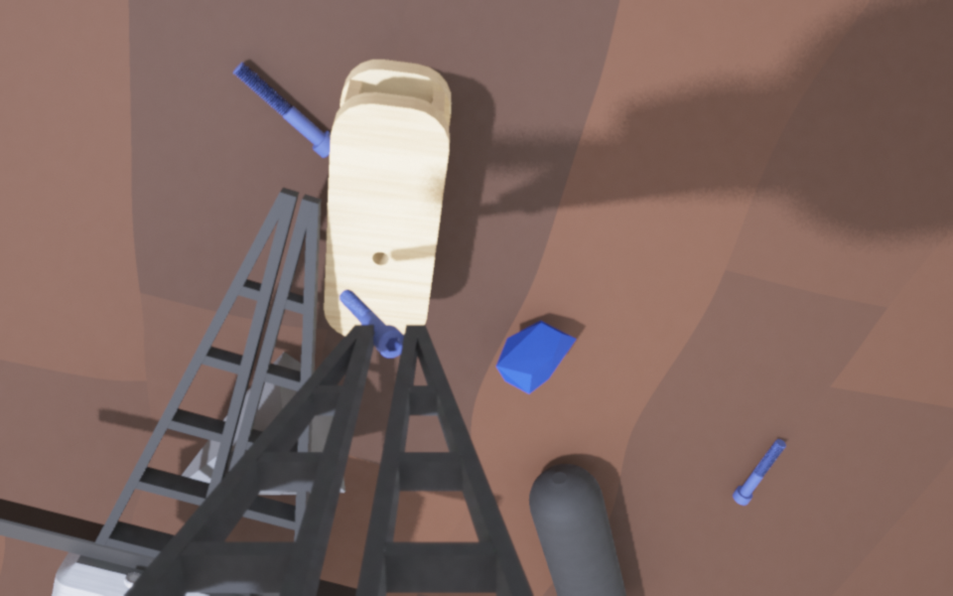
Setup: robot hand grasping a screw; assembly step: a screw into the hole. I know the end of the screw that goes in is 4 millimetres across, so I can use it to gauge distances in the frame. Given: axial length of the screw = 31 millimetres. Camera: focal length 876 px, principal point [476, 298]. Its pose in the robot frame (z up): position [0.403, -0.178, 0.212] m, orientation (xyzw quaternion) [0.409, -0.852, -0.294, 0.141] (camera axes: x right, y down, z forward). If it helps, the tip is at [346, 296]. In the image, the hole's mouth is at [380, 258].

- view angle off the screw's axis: 26°
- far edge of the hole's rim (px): [379, 265]
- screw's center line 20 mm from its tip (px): [375, 325]
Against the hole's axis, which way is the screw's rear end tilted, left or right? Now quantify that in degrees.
22° right
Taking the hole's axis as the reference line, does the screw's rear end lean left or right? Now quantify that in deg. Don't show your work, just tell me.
22° right
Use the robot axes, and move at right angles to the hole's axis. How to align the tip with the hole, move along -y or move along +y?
-y
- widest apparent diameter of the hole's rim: 17 px
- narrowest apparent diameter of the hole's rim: 14 px
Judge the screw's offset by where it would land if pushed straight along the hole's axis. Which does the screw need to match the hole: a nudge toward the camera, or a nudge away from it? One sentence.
It needs a nudge away from the camera.
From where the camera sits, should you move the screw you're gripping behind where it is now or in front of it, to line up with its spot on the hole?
Behind
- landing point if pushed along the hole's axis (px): [356, 244]
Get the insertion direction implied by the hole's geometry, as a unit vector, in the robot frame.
[0.00, 0.00, -1.00]
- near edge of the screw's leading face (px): [347, 288]
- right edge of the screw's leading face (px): [354, 297]
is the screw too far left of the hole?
yes
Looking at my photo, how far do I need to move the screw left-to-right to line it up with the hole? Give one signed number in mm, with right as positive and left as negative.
+6.6 mm
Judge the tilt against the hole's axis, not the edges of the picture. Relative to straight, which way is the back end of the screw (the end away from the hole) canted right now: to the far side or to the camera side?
Camera side
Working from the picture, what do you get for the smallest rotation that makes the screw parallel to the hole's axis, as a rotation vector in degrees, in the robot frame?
[-30, 4, 0]
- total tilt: 31°
